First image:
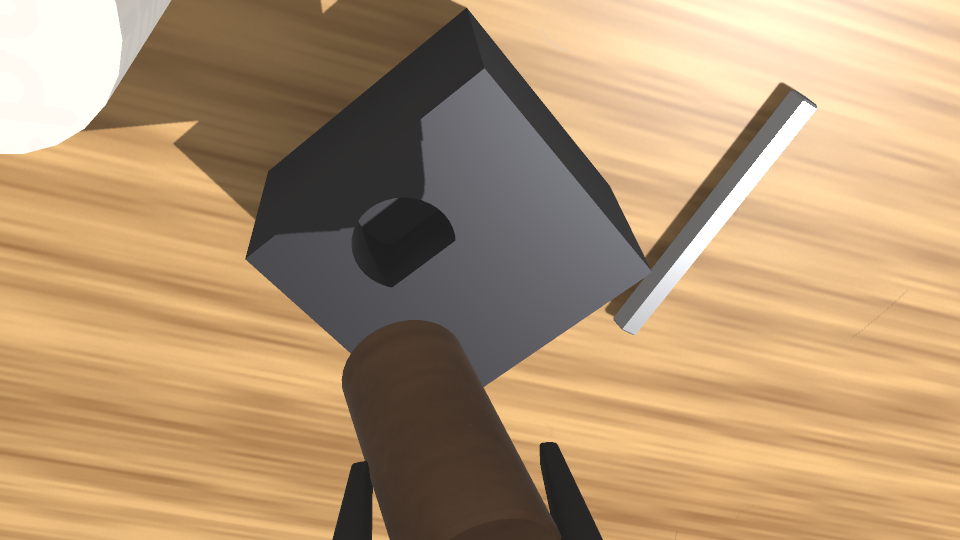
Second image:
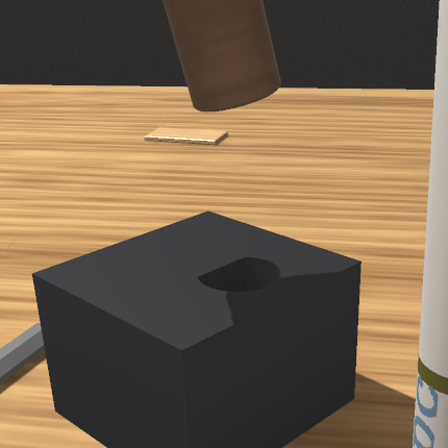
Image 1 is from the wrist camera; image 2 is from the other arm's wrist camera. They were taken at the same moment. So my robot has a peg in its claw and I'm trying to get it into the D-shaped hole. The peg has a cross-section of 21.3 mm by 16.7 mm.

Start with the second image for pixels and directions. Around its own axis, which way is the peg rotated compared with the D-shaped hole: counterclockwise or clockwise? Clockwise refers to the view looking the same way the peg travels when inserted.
clockwise
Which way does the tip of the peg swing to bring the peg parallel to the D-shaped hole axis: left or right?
left
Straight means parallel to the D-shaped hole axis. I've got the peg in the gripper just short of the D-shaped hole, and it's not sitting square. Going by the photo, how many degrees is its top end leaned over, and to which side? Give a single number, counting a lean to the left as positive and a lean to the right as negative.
13°
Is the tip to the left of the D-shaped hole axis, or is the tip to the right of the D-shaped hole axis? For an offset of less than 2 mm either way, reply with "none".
none
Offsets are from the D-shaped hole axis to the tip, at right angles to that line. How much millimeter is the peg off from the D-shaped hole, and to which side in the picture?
0.9 mm to the right
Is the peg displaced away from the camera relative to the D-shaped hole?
No
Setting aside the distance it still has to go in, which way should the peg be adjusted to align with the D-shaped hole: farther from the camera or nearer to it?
Farther
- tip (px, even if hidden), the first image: (403, 370)
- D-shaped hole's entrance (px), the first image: (403, 244)
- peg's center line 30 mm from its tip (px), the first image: (454, 493)
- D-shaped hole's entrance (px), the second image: (239, 273)
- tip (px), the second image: (237, 97)
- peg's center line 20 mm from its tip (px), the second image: (214, 8)
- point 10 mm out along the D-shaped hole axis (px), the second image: (238, 237)
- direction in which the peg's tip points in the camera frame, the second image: [0.25, 0.85, 0.47]
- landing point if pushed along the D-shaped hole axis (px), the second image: (242, 274)
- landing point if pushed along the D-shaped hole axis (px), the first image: (399, 240)
